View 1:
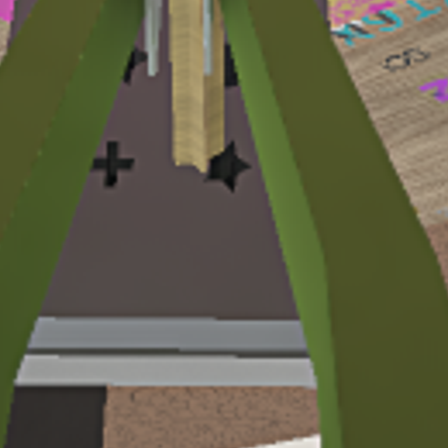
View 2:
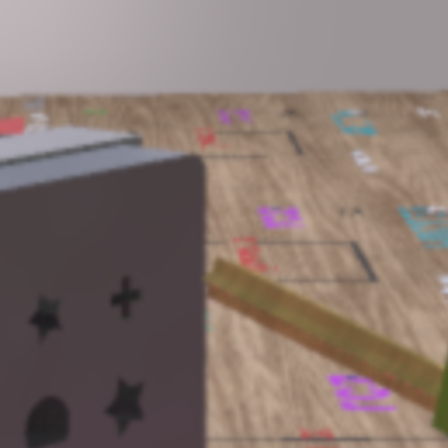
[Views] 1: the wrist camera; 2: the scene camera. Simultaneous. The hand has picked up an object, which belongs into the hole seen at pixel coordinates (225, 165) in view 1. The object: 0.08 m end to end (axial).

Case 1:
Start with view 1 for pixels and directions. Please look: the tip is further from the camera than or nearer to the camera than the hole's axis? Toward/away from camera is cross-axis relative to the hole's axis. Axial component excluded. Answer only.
nearer

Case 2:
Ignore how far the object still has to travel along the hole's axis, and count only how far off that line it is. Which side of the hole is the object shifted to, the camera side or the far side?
The camera side, 13.2 mm.

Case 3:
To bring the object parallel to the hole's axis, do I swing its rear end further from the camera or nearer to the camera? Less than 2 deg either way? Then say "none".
nearer

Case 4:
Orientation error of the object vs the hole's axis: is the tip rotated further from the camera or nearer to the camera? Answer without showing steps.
nearer

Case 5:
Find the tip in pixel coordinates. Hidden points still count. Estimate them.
(197, 151)

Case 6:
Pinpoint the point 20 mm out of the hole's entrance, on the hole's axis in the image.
(229, 124)

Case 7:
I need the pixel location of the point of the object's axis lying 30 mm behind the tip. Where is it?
(194, 23)

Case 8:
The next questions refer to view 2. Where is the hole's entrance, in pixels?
(46, 316)

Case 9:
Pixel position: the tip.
(215, 274)

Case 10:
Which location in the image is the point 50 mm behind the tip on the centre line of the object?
(428, 382)

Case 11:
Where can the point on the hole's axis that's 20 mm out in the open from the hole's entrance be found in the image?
(120, 331)

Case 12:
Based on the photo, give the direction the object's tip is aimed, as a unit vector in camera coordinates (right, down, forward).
[-0.72, -0.38, 0.58]

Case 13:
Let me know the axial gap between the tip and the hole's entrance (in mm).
38.9 mm

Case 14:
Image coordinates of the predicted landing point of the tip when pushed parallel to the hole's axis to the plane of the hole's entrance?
(66, 249)

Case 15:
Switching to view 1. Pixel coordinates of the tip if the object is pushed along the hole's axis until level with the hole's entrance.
(194, 233)

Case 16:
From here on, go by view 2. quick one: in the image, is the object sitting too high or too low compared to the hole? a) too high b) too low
a
